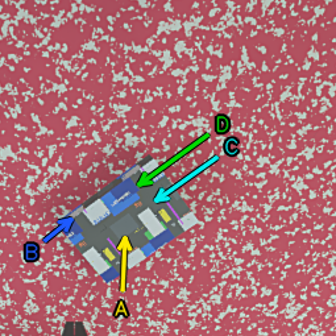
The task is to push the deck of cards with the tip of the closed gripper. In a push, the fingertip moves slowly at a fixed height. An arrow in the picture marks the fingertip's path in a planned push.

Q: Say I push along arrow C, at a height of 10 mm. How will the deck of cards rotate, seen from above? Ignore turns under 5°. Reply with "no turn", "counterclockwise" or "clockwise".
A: no turn
